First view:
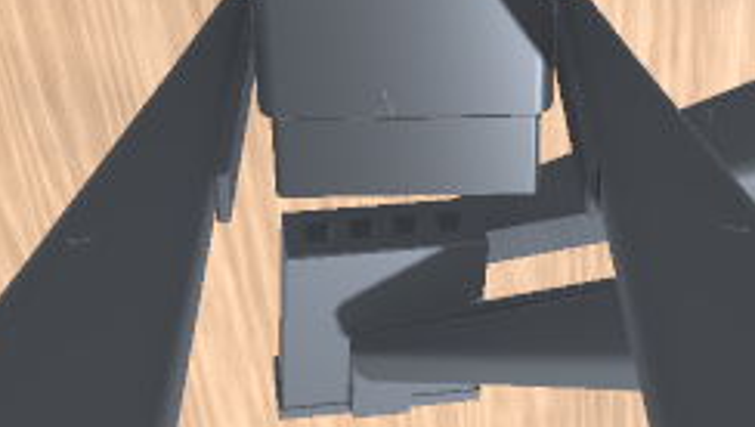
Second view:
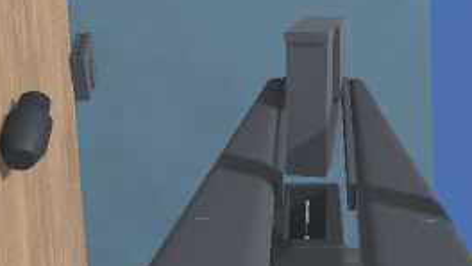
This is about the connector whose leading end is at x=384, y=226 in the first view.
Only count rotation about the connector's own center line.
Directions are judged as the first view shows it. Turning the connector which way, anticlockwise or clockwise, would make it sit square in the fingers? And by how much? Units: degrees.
Clockwise, 8°
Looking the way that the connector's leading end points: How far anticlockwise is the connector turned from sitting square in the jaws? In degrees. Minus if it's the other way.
-8
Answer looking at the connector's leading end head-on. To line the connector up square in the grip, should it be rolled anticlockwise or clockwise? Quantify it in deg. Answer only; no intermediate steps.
Clockwise, 8°
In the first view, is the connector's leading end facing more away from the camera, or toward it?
Toward
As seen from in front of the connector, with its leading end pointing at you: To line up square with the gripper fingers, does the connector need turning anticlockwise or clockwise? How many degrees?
Clockwise, 8°
